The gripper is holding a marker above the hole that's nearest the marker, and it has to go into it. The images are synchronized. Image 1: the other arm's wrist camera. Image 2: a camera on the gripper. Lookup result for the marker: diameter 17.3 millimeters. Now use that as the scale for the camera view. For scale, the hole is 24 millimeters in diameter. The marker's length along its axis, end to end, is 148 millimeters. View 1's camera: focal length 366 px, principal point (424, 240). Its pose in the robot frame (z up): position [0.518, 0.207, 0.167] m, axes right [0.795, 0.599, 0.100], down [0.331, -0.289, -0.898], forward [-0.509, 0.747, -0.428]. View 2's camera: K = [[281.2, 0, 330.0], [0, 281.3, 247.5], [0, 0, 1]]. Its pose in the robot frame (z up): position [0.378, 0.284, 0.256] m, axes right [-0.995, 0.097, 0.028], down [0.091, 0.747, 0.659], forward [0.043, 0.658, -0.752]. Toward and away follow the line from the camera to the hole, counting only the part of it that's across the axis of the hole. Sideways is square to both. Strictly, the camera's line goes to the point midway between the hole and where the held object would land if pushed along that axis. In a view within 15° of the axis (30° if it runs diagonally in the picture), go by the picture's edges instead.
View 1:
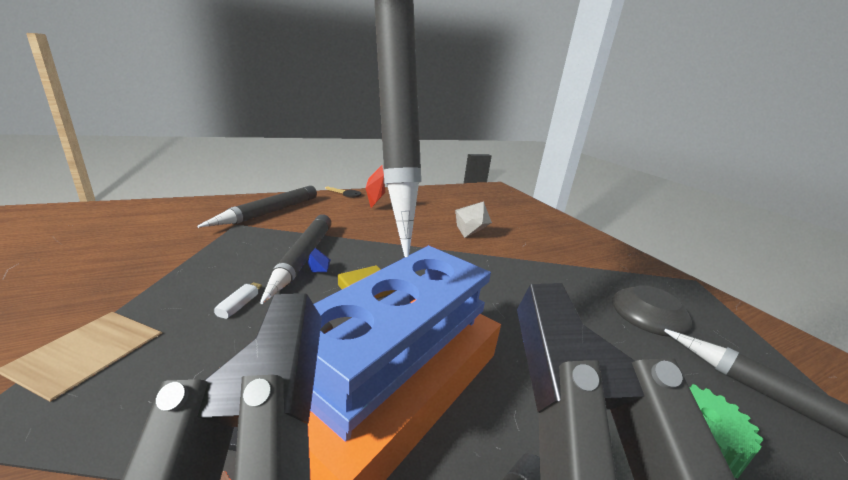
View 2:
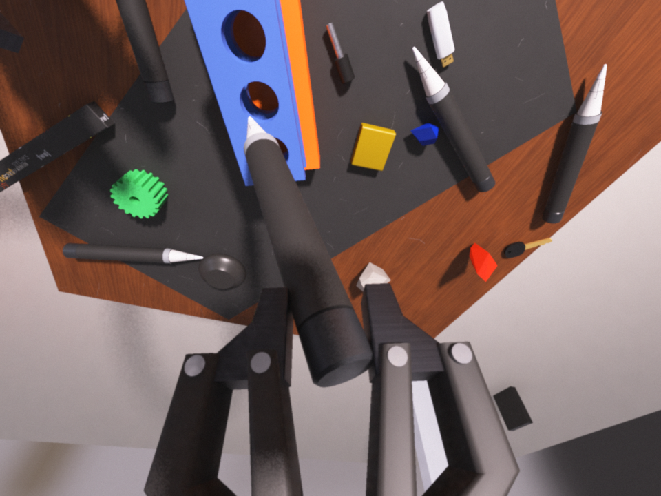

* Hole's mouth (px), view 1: (395, 291)
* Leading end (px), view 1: (406, 256)
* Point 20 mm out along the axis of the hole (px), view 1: (398, 256)
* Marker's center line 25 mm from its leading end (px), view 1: (404, 204)
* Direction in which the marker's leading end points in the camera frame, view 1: [0.04, 0.99, 0.12]
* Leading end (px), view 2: (249, 118)
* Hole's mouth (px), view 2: (259, 103)
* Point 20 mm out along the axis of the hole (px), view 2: (253, 112)
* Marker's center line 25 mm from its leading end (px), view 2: (257, 139)
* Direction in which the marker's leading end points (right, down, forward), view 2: [-0.34, -0.72, 0.61]
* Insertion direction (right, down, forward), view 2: [-0.03, -0.66, 0.75]
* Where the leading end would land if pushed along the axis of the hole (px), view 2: (255, 108)
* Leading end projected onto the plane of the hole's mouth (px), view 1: (403, 291)

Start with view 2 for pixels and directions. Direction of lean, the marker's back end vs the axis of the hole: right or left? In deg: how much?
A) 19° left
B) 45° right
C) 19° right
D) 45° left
C

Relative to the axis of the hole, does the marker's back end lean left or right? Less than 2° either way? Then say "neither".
Right

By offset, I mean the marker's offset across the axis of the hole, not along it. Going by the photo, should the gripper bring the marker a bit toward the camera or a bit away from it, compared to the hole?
A bit toward the camera, 4.1 mm.
